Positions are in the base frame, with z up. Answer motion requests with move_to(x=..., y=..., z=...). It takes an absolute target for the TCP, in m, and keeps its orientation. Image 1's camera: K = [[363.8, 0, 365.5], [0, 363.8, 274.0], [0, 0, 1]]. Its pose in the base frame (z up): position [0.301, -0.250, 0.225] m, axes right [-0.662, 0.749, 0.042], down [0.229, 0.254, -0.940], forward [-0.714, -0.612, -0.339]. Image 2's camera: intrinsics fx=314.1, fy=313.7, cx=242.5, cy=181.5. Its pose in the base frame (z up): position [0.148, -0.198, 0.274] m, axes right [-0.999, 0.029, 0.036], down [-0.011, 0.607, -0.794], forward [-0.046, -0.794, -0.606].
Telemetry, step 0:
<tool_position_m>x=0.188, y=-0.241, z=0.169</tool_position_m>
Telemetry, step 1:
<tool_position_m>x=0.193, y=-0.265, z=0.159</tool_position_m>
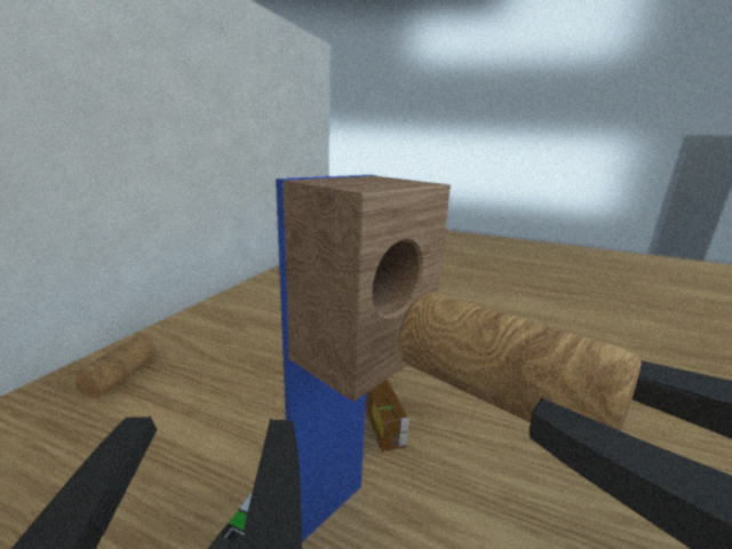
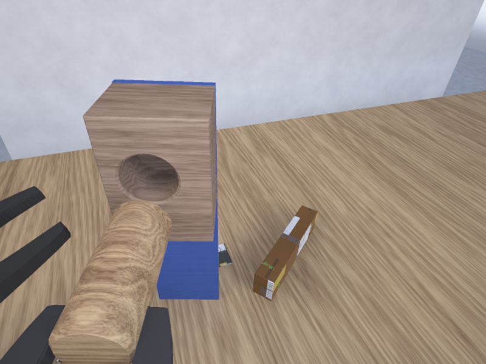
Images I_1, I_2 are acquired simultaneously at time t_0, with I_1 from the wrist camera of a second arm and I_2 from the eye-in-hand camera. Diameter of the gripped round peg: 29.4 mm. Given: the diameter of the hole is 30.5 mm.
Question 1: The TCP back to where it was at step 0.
move_to(x=0.188, y=-0.241, z=0.169)
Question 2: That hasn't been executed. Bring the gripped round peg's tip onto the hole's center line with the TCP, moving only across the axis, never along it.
move_to(x=0.191, y=-0.265, z=0.175)
